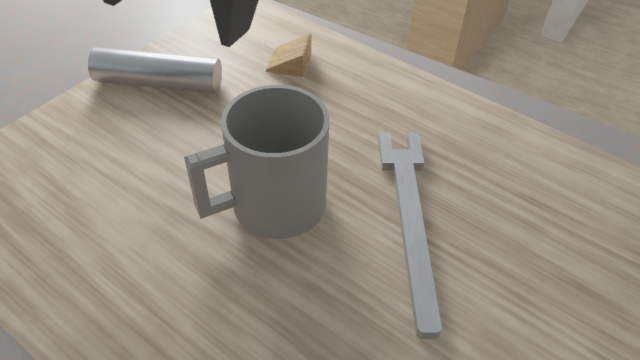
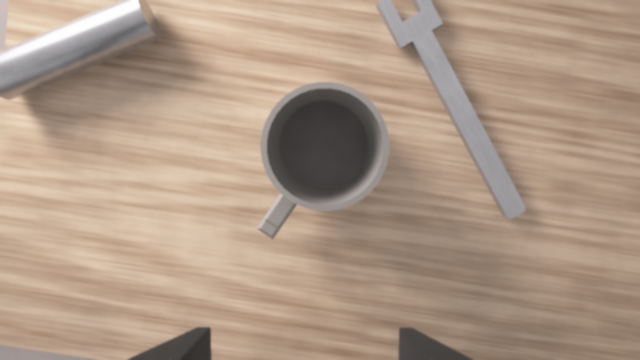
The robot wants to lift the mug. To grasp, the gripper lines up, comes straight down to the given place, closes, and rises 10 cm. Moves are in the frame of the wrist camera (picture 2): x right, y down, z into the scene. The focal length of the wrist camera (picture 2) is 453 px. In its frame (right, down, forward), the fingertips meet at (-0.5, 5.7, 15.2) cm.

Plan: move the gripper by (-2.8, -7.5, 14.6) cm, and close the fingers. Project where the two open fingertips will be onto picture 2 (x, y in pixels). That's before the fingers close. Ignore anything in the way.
(222, 151) and (318, 152)

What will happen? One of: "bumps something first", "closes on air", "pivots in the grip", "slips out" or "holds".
holds

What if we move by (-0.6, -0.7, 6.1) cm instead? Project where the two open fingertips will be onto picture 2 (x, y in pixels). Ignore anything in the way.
(230, 286) and (364, 287)

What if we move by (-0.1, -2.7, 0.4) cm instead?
(211, 267) and (394, 268)

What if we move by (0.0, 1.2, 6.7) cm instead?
(244, 322) and (374, 322)

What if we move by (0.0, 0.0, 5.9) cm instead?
(241, 301) and (376, 302)
